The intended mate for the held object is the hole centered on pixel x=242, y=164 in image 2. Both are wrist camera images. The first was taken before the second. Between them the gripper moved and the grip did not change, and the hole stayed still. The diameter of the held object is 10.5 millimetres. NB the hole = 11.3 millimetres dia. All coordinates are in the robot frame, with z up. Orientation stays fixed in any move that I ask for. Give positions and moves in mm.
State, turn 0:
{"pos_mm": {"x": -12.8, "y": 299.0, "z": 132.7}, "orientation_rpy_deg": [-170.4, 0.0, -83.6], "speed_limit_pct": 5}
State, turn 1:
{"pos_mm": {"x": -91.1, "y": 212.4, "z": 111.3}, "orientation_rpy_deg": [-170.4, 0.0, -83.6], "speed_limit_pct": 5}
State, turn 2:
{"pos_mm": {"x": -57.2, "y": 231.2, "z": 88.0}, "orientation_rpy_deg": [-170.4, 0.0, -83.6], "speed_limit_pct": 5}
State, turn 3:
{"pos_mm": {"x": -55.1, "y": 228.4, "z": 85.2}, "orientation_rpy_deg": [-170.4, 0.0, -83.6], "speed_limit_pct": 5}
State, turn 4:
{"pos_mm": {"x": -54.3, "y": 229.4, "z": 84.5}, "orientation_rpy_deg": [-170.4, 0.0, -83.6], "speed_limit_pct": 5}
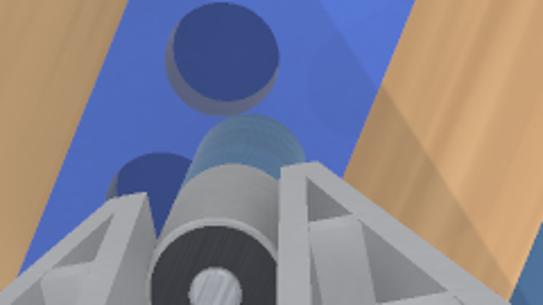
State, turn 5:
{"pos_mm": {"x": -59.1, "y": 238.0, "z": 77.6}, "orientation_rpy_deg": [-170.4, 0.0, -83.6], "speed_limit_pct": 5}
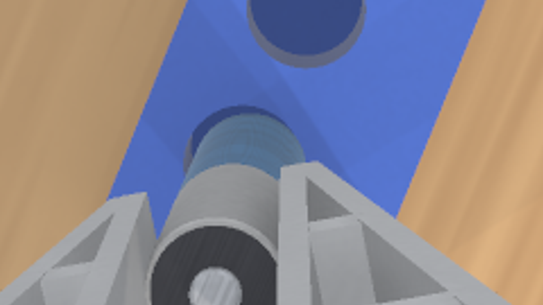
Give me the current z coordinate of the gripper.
77.6 mm
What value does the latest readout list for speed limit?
5%
